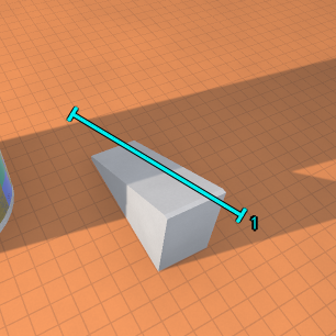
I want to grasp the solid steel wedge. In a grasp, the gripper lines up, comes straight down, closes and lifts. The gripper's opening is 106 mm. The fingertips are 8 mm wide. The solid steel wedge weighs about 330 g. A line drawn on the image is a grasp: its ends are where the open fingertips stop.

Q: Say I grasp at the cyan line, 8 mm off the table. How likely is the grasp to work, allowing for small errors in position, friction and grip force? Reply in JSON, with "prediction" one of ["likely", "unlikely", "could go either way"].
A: {"prediction": "unlikely"}
